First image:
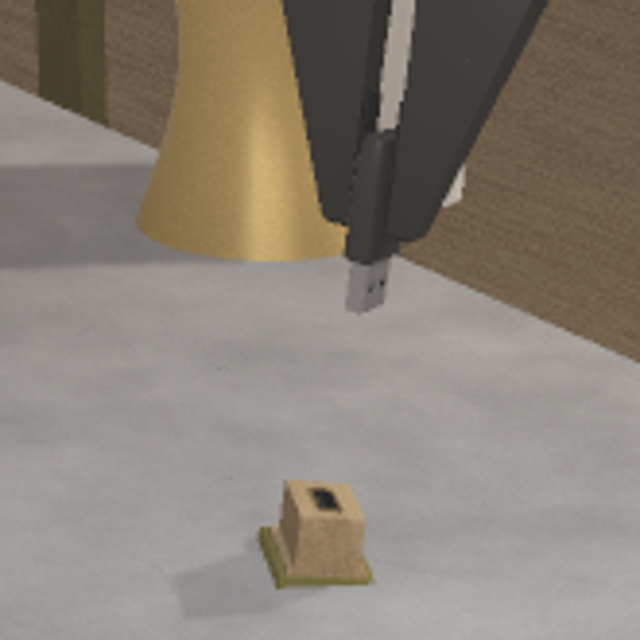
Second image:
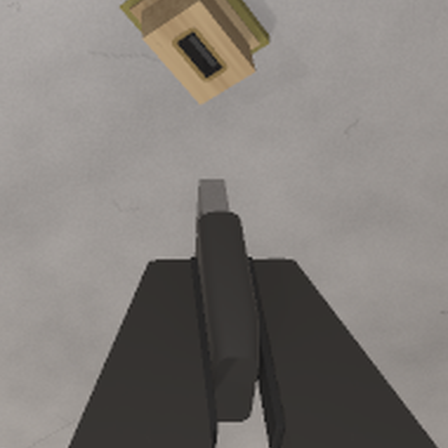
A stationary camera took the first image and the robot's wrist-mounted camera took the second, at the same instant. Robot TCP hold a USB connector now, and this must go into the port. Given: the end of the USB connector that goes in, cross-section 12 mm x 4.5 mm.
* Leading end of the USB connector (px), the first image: [364, 307]
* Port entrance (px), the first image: [325, 500]
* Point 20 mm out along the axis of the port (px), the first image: [336, 420]
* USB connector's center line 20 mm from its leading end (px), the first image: [376, 220]
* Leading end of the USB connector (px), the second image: [209, 203]
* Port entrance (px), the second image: [200, 55]
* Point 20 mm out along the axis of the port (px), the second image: [207, 104]
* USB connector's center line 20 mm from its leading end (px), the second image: [220, 286]
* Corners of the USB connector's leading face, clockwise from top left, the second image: [199, 177], [224, 177], [219, 227], [195, 227]
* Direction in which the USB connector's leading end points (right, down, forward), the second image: [0.01, -0.58, 0.81]
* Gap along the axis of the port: 47.4 mm
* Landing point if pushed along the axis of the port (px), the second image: [191, 65]
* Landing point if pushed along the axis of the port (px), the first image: [337, 499]

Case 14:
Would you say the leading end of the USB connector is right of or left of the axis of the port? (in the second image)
Left

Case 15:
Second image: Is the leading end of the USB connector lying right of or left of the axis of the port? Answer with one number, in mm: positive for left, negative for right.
+2.2

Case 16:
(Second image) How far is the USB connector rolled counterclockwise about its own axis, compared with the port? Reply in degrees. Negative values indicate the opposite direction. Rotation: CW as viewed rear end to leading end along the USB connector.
-38

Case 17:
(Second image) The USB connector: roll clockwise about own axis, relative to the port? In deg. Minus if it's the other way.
+38

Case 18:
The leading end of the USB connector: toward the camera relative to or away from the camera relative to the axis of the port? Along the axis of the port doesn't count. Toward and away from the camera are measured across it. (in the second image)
Away

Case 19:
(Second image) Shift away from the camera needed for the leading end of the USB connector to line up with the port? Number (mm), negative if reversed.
-2.4
